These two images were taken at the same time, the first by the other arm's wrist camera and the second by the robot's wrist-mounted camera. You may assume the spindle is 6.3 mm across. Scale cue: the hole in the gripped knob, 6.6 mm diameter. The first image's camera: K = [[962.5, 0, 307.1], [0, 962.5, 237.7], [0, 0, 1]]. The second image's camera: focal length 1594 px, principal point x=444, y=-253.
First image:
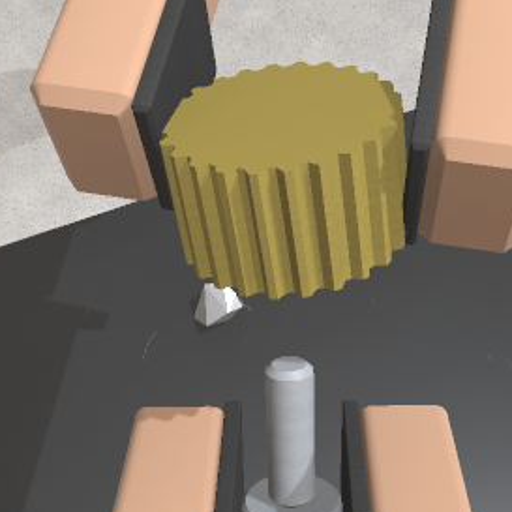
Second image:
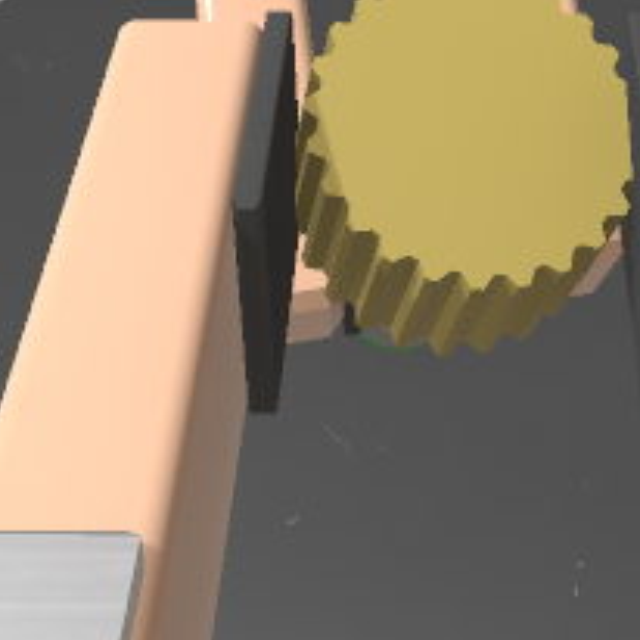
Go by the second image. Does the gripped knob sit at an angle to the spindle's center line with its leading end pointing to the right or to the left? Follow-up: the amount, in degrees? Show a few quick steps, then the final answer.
Leading end at x=443, y=194
10 mm back along its center line: x=463, y=146
If it were straight, that would be at x=456, y=179
The difference has a component of 8.0 px to the right
At about 12.15 px/mm, that's 8.0 / 12.15 = 0.7 mm
Its rear end leans asin(0.7 / 10) = 4° that way, so its leading end points to the left
Final answer: 4 degrees left
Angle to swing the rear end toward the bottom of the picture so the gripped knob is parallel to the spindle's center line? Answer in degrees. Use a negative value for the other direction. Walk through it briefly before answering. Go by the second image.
Leading end at x=443, y=194
10 mm back along its center line: x=463, y=146
If it were straight, that would be at x=456, y=179
The difference has a component of 33.6 px toward the top of the picture
At about 12.58 px/mm, that's 33.6 / 12.58 = 2.7 mm
Its rear end leans asin(2.7 / 10) = 16° that way, so its leading end points toward the bottom of the picture
Final answer: 16
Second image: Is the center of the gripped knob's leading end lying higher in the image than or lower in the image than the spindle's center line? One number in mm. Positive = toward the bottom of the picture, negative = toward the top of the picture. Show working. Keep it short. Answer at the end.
Leading end at x=443, y=194, spindle at x=440, y=256
Gap along the axis ≈ 19.5 mm
Pushed straight on, it lands at x=423, y=218
Its miss has a component of 38.3 px toward the top of the picture
Scale that way ≈ 10.68 px/mm
Offset = 38.3 / 10.68 = 3.6 mm
Final answer: -3.6
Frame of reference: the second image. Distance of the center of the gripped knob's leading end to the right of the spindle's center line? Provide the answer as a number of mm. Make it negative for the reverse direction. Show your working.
Leading end at x=443, y=194, spindle at x=440, y=256
Gap along the axis ≈ 19.5 mm
Pushed straight on, it lands at x=423, y=218
Its miss has a component of 18.0 px to the left
Scale that way ≈ 10.16 px/mm
Offset = 18.0 / 10.16 = 1.8 mm
Final answer: -1.8
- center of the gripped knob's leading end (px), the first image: x=296, y=229
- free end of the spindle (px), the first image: x=289, y=363
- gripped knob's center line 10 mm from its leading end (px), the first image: x=285, y=156
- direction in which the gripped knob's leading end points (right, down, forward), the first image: [0.11, 0.83, 0.55]
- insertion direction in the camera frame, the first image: [0.01, 0.95, 0.32]
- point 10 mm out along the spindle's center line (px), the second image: x=452, y=247
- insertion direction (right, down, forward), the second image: [-0.10, 0.38, 0.92]
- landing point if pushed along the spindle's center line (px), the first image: x=298, y=376
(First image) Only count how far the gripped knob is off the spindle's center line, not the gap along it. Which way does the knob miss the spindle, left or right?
right
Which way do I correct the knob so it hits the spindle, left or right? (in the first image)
left
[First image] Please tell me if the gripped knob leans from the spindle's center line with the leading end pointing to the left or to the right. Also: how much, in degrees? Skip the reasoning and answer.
6 degrees right
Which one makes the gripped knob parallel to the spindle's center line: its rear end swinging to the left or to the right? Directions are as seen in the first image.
right
